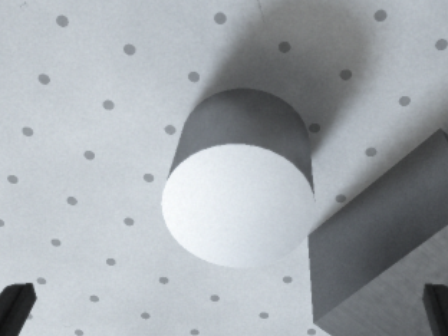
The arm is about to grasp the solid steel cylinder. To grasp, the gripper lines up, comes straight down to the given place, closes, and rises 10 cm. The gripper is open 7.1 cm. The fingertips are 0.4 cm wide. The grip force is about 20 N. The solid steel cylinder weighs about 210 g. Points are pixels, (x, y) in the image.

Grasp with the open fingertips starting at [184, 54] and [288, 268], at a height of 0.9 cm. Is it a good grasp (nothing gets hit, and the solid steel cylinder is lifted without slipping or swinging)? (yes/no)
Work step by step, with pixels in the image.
Way in: clear.
The fingers overlap it by 1.9 cm from their tips.
Width at the pads: 3.4 cm
Once gripped, the pads press on it head-on.
Weight: about 210 g
Center of mass: [242, 175], 0.1 cm horizontally from the middle of where it's gripped
The pads can hold that.
Answer: yes
